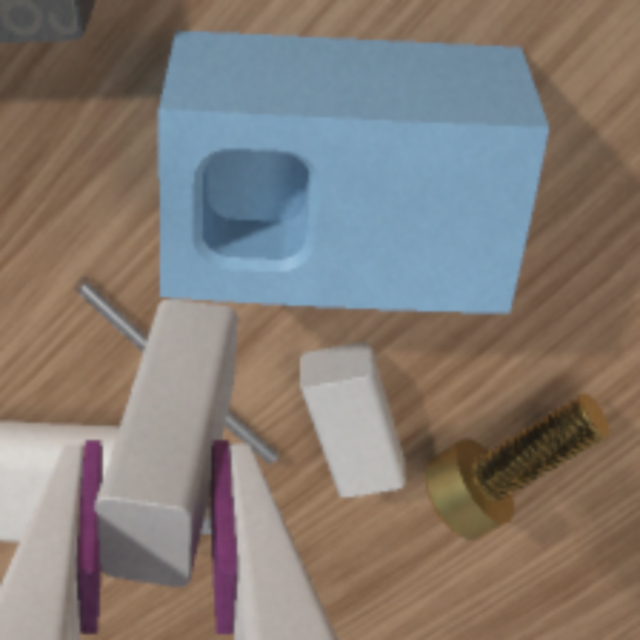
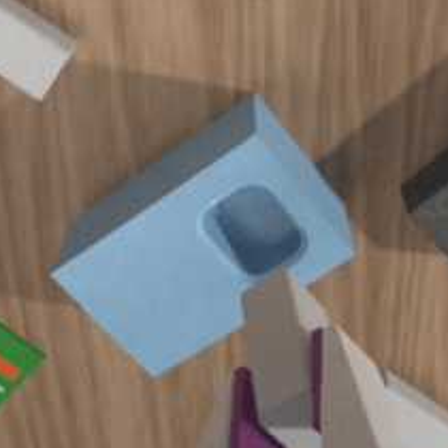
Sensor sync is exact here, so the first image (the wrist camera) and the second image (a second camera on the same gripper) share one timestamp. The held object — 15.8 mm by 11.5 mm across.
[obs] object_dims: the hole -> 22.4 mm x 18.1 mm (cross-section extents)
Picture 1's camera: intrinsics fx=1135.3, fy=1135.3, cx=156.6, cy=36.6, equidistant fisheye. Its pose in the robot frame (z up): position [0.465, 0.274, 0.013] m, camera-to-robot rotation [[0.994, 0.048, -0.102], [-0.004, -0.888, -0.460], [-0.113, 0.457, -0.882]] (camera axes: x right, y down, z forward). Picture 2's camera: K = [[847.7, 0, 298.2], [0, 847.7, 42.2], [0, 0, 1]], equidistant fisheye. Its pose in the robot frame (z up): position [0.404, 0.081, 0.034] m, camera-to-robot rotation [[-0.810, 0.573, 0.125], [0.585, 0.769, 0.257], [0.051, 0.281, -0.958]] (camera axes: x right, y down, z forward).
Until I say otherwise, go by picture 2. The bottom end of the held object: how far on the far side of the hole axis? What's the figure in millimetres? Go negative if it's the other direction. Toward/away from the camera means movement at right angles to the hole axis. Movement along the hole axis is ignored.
-3.1

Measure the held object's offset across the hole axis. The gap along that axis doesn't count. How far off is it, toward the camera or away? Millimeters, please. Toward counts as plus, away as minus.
+3.1 mm

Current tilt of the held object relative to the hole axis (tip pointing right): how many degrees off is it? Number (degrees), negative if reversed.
-4.8

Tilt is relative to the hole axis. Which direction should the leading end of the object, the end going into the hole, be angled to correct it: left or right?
right
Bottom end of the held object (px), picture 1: [197, 343]
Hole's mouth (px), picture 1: [255, 212]
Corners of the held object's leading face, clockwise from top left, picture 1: [158, 296], [239, 306], [234, 387], [158, 378]
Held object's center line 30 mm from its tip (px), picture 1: [157, 495]
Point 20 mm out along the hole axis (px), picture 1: [249, 287]
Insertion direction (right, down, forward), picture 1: [0.11, -0.46, 0.88]
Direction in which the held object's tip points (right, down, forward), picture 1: [0.19, -0.42, 0.88]
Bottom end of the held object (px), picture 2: [283, 305]
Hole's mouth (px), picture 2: [252, 235]
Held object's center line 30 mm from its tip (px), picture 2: [304, 398]
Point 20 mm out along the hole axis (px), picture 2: [252, 279]
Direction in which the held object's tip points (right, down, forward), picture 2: [-0.14, -0.26, 0.96]
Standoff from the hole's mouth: 34.7 mm
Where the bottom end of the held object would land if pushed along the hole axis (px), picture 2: [278, 223]
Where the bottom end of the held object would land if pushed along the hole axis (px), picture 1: [214, 204]

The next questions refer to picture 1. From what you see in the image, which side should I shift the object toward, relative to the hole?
The right

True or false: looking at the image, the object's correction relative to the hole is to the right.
True

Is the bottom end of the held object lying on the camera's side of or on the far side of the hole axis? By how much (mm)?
Camera's side, 0.8 mm

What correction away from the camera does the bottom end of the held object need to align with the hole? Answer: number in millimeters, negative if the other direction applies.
0.8
